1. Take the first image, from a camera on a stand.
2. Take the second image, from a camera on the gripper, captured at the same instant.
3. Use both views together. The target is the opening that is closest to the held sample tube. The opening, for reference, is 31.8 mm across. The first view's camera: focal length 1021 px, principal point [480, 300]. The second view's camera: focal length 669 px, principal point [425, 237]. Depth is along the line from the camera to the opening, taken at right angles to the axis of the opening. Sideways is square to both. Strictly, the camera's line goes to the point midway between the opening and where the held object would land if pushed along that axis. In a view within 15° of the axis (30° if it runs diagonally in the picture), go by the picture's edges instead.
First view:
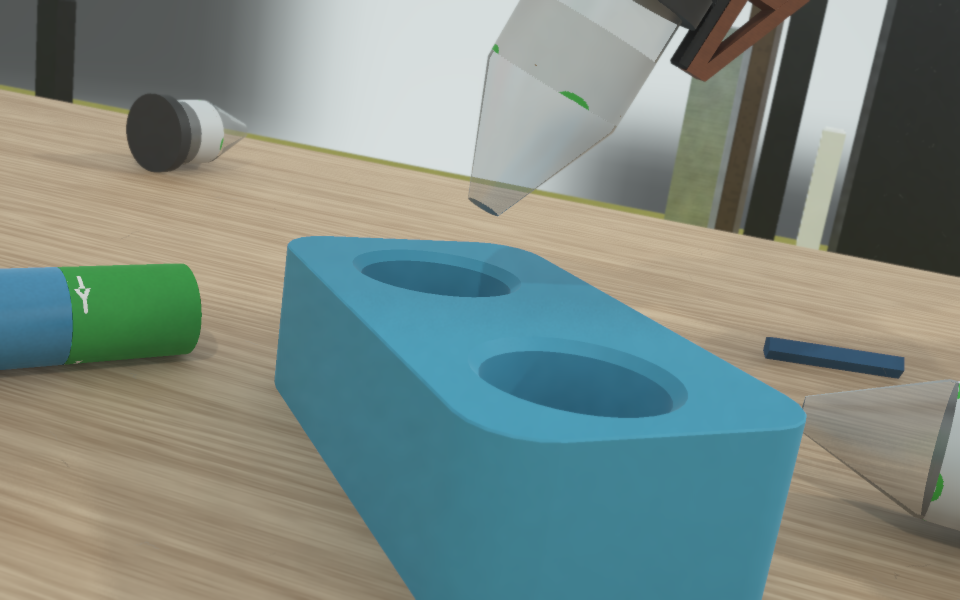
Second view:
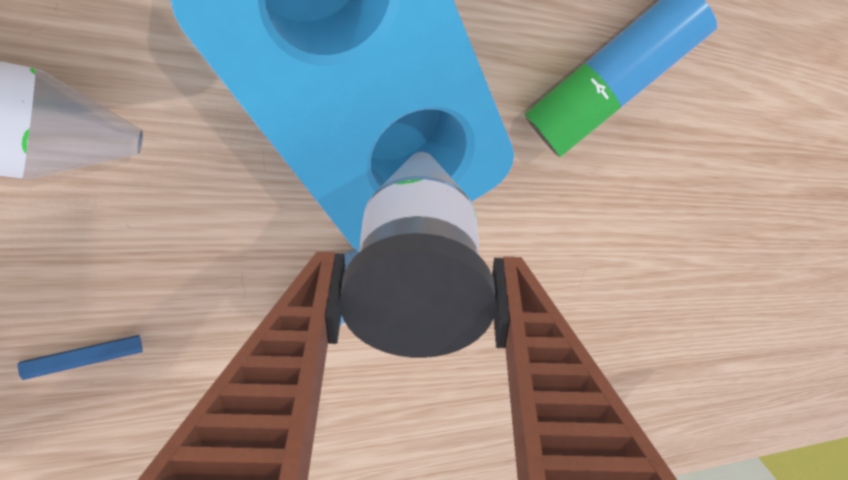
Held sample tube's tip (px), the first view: [483, 206]
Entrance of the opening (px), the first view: [437, 271]
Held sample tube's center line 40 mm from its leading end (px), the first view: [592, 24]
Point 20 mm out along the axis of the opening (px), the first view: [450, 178]
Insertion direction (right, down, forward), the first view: [-0.14, 0.95, 0.27]
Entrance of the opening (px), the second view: [422, 158]
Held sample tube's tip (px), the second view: [421, 162]
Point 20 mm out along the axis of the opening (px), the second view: [447, 196]
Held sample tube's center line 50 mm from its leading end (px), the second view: [418, 295]
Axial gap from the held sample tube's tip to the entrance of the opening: 17.2 mm
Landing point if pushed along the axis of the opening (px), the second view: [400, 130]
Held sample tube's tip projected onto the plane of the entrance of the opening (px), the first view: [470, 290]

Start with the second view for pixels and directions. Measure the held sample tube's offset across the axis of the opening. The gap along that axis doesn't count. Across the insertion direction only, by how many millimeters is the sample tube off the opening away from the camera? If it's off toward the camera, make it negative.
-13.6 mm

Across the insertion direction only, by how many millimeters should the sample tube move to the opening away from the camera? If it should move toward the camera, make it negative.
+13.6 mm

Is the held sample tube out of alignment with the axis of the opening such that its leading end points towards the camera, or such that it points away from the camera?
Away

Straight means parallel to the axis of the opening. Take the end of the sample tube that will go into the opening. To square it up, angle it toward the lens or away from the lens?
Toward the lens

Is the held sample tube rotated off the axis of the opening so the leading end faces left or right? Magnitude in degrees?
Right, 19.4°

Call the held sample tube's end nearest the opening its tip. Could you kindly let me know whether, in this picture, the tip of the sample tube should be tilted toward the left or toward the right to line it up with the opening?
The tip should be tilted toward the left.

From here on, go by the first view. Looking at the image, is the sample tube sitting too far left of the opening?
No

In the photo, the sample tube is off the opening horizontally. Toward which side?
The right side

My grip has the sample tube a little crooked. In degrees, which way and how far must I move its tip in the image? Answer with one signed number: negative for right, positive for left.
-22.4°

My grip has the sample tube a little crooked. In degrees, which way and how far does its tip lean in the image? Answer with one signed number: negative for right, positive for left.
22.4°
